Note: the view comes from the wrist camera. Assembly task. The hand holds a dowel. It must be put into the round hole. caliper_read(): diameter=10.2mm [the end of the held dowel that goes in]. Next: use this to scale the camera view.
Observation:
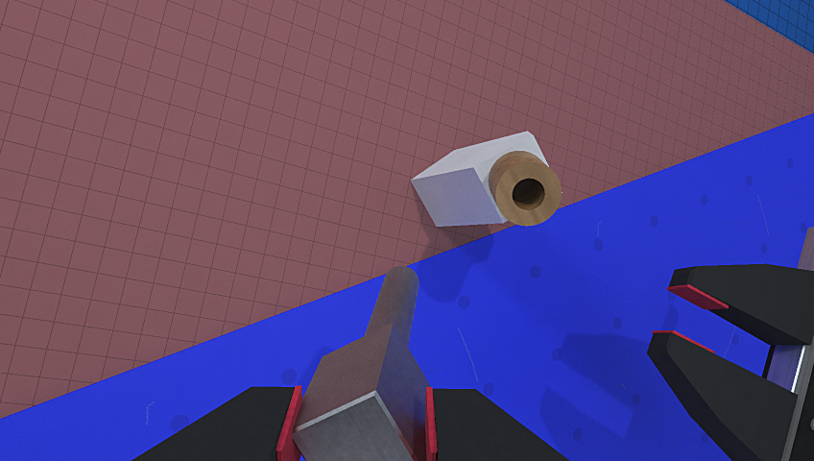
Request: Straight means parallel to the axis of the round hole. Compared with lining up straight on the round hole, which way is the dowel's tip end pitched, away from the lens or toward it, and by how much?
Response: Away from the lens, 3°

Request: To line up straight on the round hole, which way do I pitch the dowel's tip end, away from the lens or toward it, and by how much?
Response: Toward the lens, 3°

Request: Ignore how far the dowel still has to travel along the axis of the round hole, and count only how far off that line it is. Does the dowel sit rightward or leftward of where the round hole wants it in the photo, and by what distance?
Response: Leftward, 43.8 mm

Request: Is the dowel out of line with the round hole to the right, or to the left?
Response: left

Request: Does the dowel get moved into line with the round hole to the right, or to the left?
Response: right

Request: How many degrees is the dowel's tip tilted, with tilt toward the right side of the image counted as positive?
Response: 2°

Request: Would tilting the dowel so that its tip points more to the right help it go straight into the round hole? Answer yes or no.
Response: no

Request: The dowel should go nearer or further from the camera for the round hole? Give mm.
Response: Nearer, 8.5 mm.
